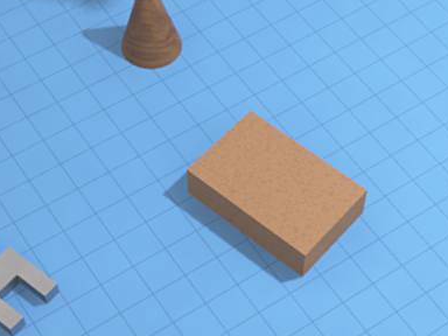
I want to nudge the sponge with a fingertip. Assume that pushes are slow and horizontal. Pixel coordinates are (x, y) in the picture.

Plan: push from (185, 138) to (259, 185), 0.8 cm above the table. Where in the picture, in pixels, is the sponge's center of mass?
(275, 191)

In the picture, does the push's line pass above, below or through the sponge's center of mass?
Through it

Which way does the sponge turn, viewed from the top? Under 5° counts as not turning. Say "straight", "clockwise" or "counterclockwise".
straight
